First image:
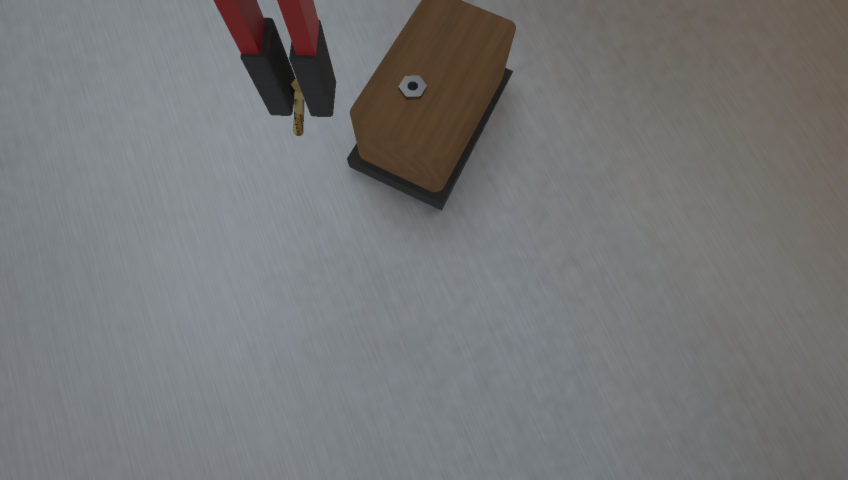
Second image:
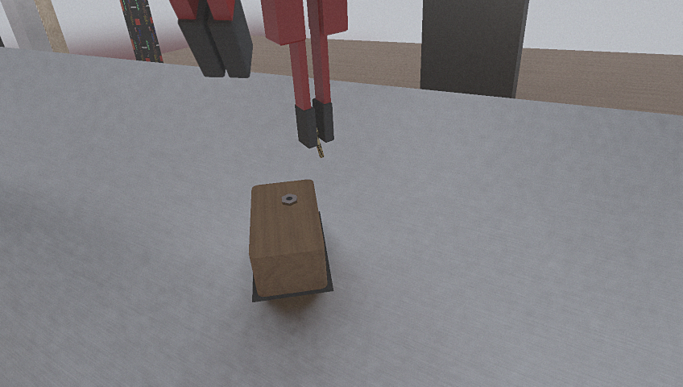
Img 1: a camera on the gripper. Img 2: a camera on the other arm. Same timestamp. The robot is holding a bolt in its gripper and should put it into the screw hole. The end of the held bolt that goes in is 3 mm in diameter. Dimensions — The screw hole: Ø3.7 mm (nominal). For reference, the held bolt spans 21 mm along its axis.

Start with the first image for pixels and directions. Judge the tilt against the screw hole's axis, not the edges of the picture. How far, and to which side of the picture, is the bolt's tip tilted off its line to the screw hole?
15° to the left

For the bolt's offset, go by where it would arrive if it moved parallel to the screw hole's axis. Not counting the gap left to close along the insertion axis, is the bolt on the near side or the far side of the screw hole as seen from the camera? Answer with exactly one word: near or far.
near

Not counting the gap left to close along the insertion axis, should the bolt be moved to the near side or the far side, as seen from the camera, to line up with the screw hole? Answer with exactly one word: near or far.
far

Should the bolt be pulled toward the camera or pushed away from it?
pushed

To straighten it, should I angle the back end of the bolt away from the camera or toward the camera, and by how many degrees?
Toward the camera, 2 degrees

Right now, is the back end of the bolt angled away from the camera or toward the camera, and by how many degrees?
Away from the camera, 2 degrees

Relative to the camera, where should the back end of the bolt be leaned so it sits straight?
Toward the camera

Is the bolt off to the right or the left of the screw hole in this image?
The left

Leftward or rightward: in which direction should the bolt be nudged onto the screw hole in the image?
Rightward
